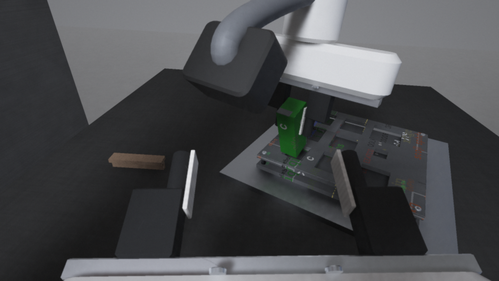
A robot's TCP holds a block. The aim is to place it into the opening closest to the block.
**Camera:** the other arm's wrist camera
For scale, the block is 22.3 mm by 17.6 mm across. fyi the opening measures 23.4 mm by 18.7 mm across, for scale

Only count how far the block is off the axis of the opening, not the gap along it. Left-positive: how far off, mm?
3 mm
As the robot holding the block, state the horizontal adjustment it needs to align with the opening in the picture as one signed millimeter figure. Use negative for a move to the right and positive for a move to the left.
-3 mm
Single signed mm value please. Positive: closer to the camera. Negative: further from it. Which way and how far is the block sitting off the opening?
5
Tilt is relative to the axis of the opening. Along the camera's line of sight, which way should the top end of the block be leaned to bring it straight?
Away from the camera
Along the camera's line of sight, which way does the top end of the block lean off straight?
Toward the camera
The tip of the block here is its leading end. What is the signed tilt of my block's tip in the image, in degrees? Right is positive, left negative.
7.6°
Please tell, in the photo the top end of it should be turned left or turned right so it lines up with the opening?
right
